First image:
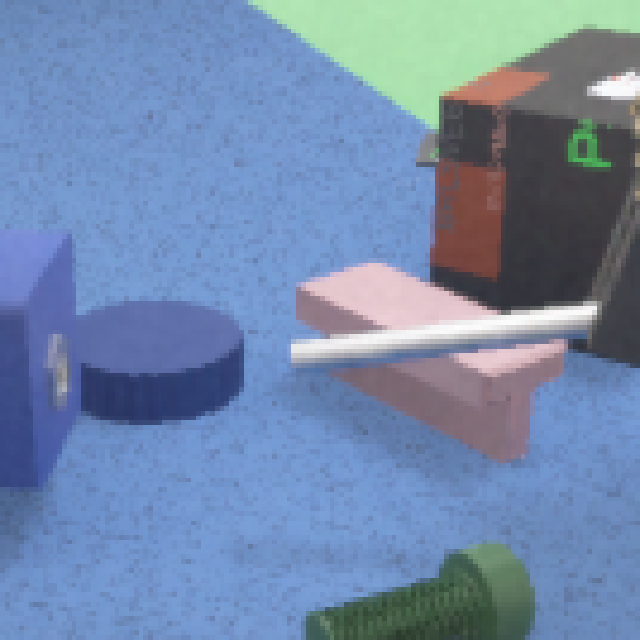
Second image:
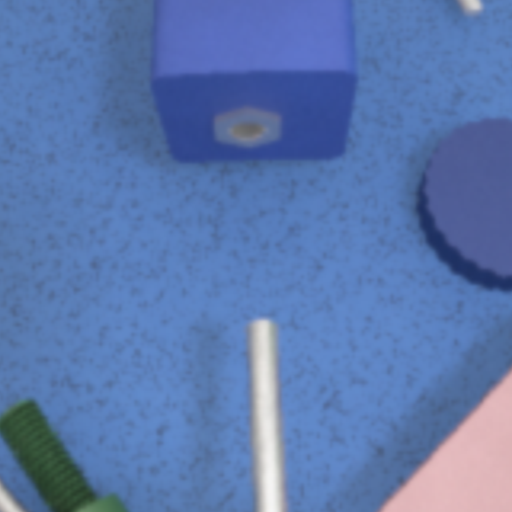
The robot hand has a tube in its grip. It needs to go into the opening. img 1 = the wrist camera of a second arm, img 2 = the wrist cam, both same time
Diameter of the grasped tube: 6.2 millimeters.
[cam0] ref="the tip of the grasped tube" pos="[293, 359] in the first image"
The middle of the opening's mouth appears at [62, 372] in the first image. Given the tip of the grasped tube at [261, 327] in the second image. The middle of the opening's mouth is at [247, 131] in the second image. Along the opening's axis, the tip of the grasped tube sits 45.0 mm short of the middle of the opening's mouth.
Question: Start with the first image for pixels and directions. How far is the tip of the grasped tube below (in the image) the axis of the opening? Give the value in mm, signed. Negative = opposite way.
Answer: -5
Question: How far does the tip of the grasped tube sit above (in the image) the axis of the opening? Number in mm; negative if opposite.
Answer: 5
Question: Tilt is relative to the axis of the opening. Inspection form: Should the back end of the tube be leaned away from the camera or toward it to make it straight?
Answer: The back end should be leaned 3° away from the camera.
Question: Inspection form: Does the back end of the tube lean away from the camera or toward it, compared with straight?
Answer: The back end leans 3° toward the camera.
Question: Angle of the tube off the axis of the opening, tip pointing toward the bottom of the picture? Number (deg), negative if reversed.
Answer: 10
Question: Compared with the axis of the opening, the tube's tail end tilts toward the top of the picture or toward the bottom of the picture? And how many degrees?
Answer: 10 deg up
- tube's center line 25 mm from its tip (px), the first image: [425, 342]
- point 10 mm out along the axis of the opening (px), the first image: [112, 375]
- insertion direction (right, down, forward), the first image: [-0.99, -0.07, 0.16]
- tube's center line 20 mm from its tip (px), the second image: [266, 425]
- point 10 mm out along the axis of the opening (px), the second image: [248, 172]
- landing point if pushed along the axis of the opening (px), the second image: [258, 121]
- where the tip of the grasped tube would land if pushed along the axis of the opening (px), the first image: [63, 348]
